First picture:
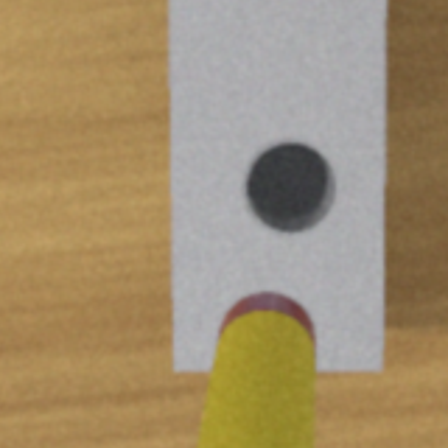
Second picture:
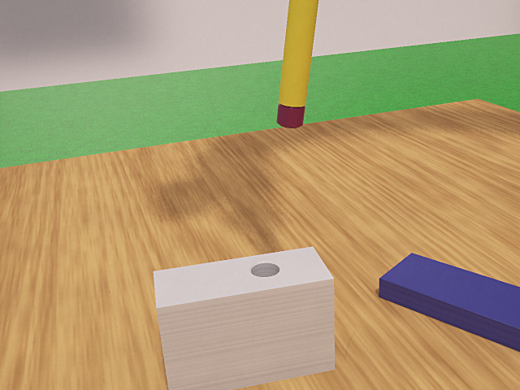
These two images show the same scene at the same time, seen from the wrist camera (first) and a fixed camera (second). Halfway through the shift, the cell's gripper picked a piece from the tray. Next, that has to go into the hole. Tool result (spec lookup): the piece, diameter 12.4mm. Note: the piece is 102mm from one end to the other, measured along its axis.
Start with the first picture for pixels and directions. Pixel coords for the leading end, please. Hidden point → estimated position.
[267, 336]
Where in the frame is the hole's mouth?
[291, 188]
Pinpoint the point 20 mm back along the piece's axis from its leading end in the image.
[262, 383]
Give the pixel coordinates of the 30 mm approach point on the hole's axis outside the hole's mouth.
[297, 199]
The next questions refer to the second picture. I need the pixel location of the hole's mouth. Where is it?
[265, 268]
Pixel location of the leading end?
[289, 124]
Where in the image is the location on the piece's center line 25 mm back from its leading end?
[295, 70]
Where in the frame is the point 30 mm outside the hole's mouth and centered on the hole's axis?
[261, 215]
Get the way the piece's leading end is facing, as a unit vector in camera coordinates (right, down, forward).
[-0.09, 0.91, 0.39]
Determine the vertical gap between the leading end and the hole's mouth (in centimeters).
7.64
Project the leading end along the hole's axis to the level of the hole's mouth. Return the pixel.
[294, 269]
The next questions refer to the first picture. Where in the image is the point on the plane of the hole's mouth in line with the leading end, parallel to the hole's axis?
[260, 276]
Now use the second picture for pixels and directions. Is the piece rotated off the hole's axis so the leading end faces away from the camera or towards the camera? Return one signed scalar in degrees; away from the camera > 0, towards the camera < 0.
1
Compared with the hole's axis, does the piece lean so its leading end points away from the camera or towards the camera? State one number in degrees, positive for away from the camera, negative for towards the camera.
1
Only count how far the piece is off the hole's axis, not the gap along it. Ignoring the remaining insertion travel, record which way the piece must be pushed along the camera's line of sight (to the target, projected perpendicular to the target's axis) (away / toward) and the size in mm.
Away, 2.0 mm
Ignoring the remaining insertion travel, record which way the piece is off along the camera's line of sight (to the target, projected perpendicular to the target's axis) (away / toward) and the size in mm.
Toward, 2.0 mm
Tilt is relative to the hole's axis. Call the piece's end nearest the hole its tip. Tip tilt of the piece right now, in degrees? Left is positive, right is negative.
+8°
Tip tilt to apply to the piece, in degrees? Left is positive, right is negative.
-8°
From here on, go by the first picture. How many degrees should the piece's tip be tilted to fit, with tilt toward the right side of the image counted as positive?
-2°
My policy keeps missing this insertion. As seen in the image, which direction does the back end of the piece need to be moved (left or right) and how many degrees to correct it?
Right, 2 degrees
